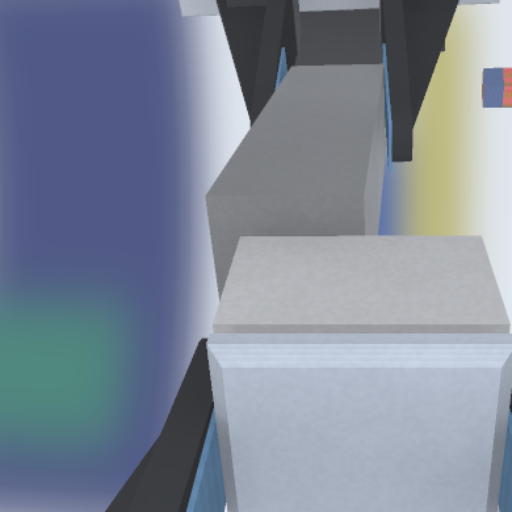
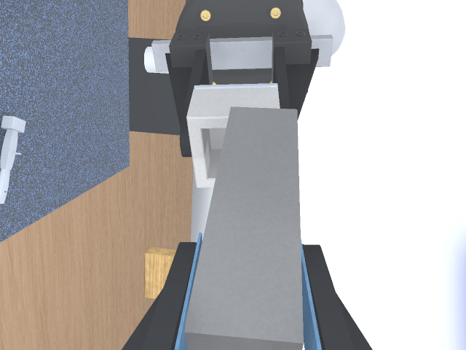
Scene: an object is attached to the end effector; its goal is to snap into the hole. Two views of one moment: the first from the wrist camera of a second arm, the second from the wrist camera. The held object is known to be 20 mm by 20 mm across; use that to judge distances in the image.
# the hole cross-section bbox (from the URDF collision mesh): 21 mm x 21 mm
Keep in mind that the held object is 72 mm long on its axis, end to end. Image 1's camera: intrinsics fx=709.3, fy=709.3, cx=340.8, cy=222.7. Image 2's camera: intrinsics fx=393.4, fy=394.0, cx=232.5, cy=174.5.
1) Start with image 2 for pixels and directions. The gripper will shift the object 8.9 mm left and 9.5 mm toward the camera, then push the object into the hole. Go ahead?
No. That move goes the wrong way. Tilt the object's rear end 3.8 deg right, pivoting on its tip. Move the object 8.9 mm left and 9.5 mm away from the camera. Then slide it straight in.
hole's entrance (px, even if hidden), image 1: (360, 332)
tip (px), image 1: (289, 266)
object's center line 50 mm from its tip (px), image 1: (329, 141)
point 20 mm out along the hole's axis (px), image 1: (360, 258)
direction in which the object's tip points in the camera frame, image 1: [-0.09, 0.43, -0.90]
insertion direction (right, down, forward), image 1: [-0.02, 0.45, -0.89]
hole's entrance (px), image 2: (235, 155)
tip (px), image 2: (262, 135)
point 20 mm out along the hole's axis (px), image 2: (232, 195)
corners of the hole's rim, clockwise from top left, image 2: (201, 129), (266, 128), (266, 178), (207, 179)
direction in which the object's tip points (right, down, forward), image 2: [0.11, -0.66, 0.75]
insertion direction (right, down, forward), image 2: [0.04, -0.64, 0.77]
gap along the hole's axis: 2.0 mm
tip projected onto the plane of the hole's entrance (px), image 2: (262, 131)
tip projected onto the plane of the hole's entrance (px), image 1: (288, 273)
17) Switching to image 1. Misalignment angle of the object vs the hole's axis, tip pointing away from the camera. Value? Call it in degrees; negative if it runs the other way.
-1.3
